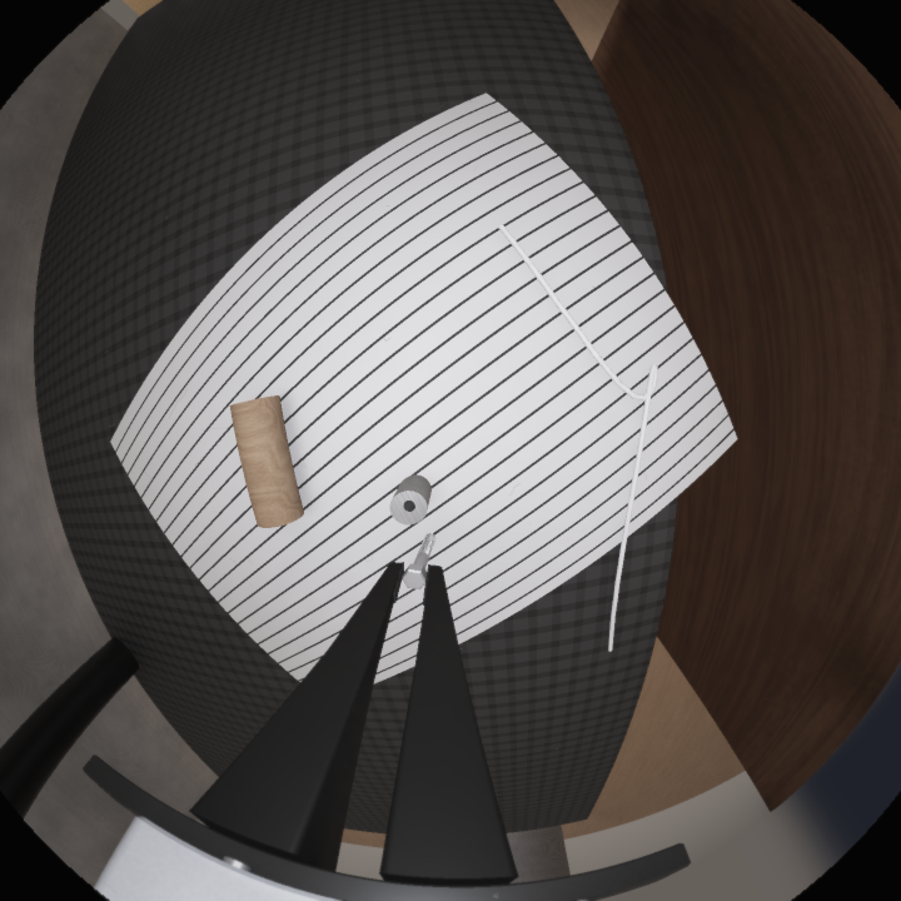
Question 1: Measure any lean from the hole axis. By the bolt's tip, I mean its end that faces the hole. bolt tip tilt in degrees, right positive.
5

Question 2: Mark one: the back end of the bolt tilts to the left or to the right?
left

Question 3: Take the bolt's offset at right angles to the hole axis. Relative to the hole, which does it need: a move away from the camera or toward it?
toward

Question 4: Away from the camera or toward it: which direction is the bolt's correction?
Toward the camera.

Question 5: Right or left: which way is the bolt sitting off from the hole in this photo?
right

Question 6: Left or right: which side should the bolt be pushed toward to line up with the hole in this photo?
left

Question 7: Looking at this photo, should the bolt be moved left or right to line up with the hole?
It should be moved left.
